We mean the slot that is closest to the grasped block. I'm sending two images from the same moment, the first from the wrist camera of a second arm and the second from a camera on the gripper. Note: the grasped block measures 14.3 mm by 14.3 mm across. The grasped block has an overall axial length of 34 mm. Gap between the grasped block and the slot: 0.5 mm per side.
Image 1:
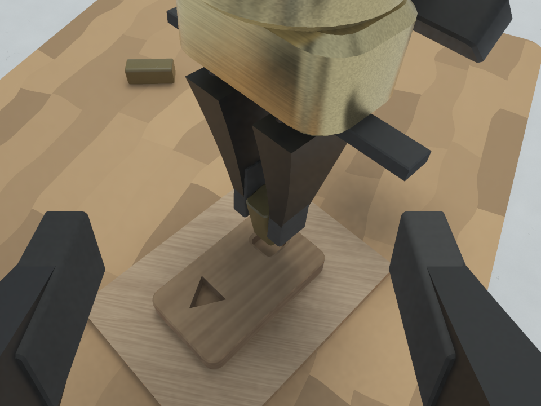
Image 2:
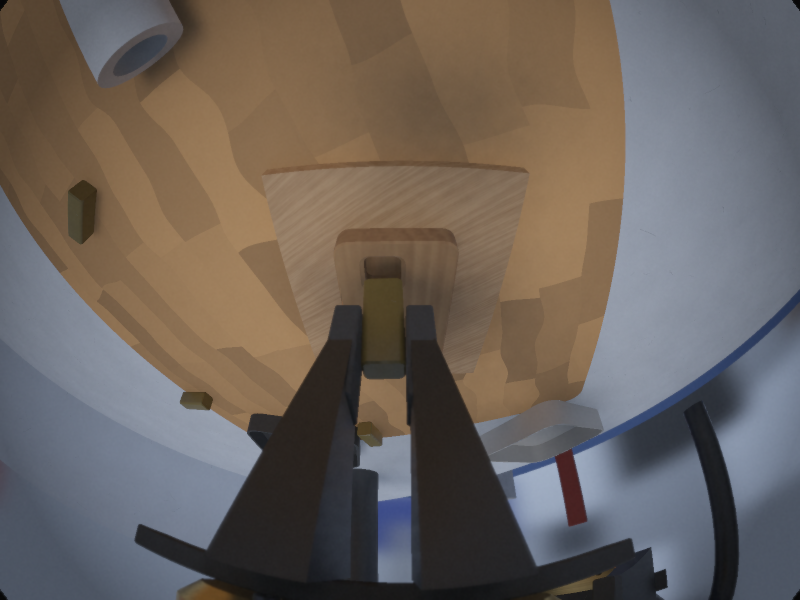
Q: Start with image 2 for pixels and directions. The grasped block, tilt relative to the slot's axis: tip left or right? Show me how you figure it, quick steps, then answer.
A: Tip at (383, 289)
30 mm back along its center line: (384, 360)
If it were straight, that would be at (381, 353)
The difference has a component of 3.2 px right
At about 3.08 px/mm, that's 3.2 / 3.08 = 1.0 mm
Its rear end leans asin(1.0 / 30) = 2° that way, so its tip points left
=> left
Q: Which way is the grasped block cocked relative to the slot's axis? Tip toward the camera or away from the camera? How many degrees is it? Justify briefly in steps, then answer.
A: Tip at (383, 289)
30 mm back along its center line: (384, 360)
If it were straight, that would be at (381, 353)
The difference has a component of 8.3 px away from the camera
At about 1.75 px/mm, that's 8.3 / 1.75 = 4.7 mm
Its rear end leans asin(4.7 / 30) = 9° that way, so its tip points toward the camera
=> 9° toward
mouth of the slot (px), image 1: (269, 239)
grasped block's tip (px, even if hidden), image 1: (271, 230)
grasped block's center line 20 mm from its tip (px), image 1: (267, 213)
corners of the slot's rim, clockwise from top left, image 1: (249, 239), (269, 223), (288, 239), (269, 257)
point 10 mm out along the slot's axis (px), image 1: (269, 230)
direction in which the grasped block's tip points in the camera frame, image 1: [0.08, 0.47, 0.88]
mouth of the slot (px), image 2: (382, 274)
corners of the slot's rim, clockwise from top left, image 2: (362, 259), (401, 259), (401, 287), (365, 288)
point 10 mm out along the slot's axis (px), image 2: (382, 290)
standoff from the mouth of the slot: 9.7 mm
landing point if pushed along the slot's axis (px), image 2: (384, 273)
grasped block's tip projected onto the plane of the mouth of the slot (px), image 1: (270, 239)
